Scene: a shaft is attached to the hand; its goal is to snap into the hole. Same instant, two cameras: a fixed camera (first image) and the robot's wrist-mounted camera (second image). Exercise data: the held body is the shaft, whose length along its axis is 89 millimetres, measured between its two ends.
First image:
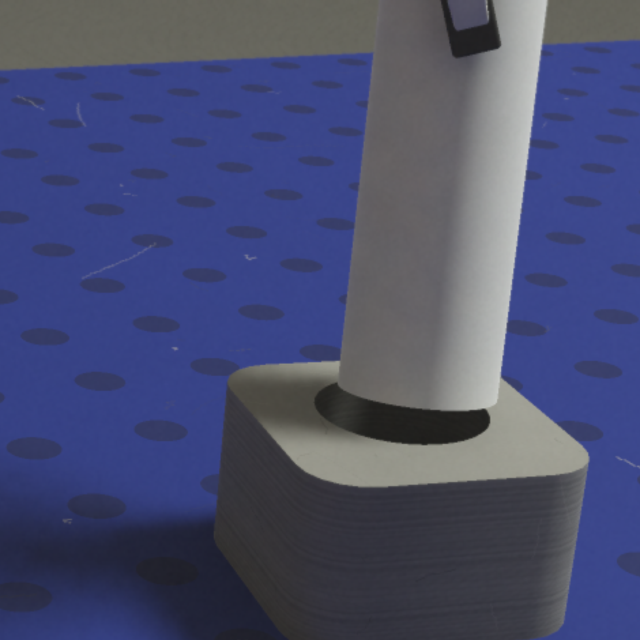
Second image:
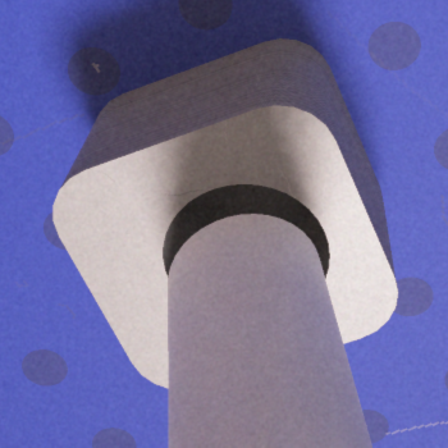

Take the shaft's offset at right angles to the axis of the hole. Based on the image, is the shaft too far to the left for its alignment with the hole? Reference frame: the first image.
No
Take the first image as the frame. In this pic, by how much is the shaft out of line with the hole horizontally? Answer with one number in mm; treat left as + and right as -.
-2.5 mm
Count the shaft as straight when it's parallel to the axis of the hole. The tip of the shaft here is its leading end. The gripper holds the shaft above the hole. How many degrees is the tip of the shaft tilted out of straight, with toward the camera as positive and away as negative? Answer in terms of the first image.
+9°
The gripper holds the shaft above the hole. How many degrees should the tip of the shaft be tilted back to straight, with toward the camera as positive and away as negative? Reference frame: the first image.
-9°
